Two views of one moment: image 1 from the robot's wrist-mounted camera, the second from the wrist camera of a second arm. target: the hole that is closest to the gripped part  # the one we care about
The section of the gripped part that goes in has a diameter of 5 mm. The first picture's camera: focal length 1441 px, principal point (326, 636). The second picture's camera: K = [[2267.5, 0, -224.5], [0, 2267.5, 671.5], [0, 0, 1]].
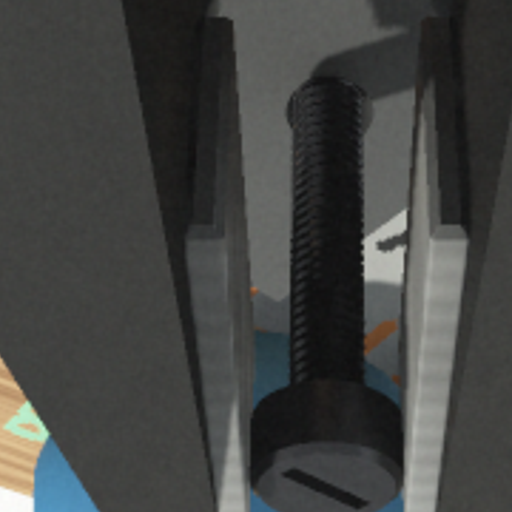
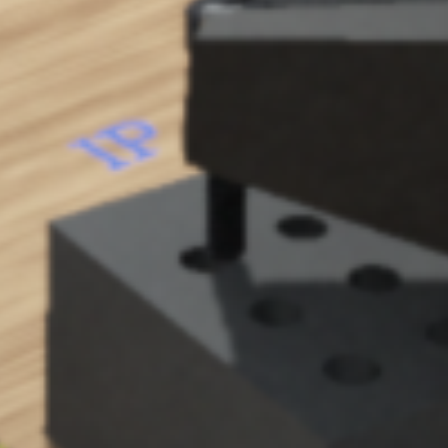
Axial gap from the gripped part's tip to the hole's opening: 1.2 mm
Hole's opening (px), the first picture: (329, 113)
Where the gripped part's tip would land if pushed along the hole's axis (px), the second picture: (224, 261)
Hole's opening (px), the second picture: (204, 259)
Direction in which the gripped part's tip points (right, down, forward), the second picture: [0.12, 0.77, 0.63]
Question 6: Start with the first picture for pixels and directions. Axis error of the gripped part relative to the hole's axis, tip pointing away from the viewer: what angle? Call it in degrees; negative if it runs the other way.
-3
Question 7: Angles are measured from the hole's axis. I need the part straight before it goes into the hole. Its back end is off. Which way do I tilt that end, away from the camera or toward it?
Toward the camera.
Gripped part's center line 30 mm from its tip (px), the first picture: (326, 476)
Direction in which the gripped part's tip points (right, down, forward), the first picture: [0.00, -0.92, 0.39]
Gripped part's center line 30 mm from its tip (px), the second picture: (228, 11)
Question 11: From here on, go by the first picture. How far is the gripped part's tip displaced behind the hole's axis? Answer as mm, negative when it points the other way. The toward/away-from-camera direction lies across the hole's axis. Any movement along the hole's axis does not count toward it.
-2.4
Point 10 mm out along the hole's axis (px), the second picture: (210, 184)
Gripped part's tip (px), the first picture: (327, 99)
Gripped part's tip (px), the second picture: (225, 252)
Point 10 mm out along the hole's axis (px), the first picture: (330, 220)
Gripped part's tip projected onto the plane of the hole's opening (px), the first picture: (327, 87)
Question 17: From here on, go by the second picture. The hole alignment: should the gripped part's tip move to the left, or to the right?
Left
